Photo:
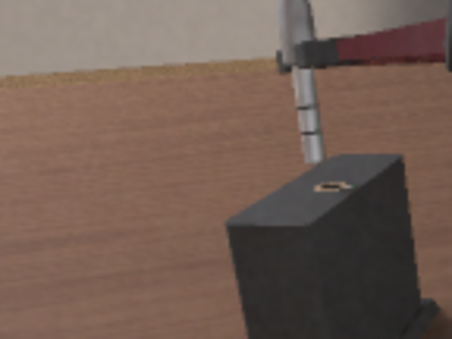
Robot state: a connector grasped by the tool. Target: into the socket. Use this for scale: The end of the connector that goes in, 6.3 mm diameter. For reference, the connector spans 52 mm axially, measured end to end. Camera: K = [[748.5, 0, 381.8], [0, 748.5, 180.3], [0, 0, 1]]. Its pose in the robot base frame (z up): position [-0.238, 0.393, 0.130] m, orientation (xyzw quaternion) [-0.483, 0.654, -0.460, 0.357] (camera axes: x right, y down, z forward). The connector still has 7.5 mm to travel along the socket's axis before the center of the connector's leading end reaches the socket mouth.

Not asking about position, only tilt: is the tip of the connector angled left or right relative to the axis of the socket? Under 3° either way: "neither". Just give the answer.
neither
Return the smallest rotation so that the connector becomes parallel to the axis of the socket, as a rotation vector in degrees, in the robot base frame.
[-2, -6, 1]
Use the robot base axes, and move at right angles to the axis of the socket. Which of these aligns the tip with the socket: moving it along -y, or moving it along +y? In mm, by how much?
-y, 2.9 mm
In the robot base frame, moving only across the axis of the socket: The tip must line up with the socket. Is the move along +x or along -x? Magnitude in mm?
Can't tell exactly from this view: probably between 10.0 mm -x and 3.0 mm +x. A closer look or another angle would help.
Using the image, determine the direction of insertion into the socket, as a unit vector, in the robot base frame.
[-0.07, -0.09, -0.99]
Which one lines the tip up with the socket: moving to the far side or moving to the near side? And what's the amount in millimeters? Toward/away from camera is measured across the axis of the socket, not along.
Can't tell exactly from this view: probably between 12.0 mm to the near side and 3.0 mm to the far side. I'd look again from closer, or from another side.
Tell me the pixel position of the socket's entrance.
(330, 186)
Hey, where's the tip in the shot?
(316, 163)
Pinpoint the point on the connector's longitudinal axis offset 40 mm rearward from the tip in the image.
(296, 27)
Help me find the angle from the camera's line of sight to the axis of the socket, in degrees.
74°
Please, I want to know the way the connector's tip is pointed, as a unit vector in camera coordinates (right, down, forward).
[0.13, 0.98, 0.17]
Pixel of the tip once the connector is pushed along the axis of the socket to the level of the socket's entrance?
(319, 187)
